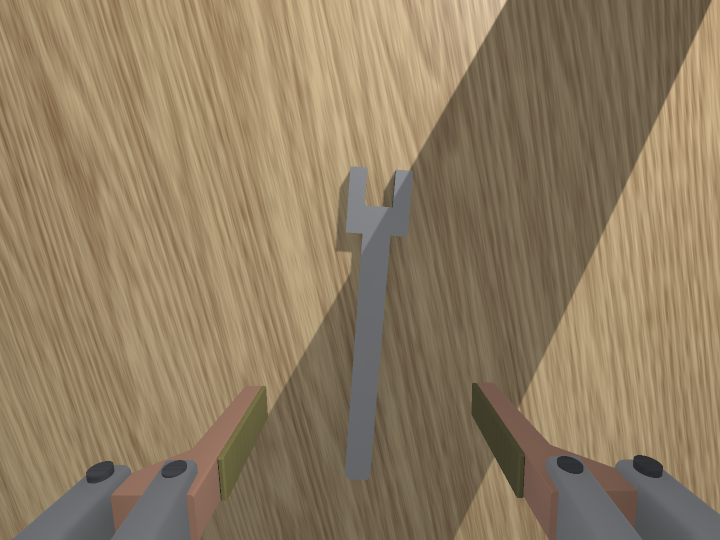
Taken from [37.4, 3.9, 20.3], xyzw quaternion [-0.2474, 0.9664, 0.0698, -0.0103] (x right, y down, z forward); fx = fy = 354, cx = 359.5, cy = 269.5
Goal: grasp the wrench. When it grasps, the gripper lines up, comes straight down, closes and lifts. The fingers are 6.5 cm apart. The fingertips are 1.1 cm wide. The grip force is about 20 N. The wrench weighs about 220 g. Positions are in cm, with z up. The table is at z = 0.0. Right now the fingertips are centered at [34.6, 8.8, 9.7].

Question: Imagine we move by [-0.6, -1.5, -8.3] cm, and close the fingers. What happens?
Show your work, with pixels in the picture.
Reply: Open fingertips: [330, 306] and [449, 304]
Their height above the table: 1.4 cm
Way in: clear.
Between the pads: nothing. They close 0.5 cm short of it.
Answer: The fingers miss it, and close on air.
